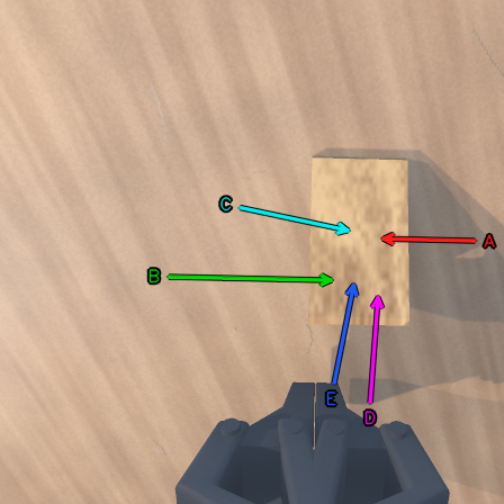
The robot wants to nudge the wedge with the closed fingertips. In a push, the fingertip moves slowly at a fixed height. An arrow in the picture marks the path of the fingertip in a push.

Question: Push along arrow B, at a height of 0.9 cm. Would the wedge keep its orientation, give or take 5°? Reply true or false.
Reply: false
